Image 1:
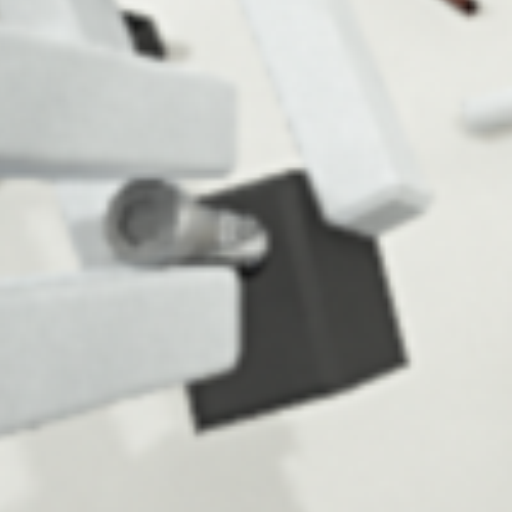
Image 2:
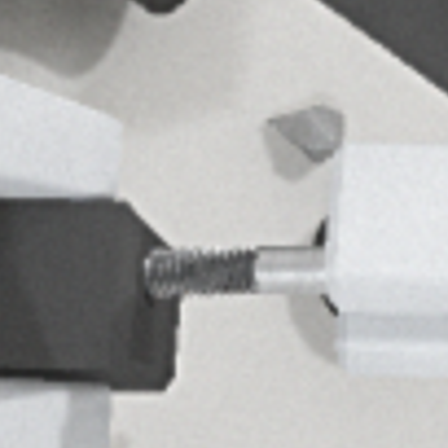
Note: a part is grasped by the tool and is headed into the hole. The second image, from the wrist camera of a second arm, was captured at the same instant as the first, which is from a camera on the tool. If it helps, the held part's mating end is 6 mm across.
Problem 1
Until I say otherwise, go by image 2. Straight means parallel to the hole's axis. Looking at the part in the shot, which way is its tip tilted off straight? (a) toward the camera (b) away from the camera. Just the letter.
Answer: b
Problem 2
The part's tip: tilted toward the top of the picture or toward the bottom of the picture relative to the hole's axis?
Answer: Down
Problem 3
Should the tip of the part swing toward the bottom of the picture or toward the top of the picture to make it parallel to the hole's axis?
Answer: Up
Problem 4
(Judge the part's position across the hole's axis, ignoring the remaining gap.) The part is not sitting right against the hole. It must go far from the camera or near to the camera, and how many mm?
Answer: Far from the camera, by 1.2 mm.
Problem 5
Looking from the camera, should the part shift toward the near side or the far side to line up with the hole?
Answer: Far side
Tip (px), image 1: (244, 242)
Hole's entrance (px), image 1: (242, 255)
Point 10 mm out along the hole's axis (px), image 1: (207, 258)
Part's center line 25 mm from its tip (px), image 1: (148, 223)
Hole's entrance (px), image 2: (151, 281)
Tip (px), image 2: (152, 272)
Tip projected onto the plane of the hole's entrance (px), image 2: (149, 272)
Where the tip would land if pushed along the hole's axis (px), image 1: (245, 242)
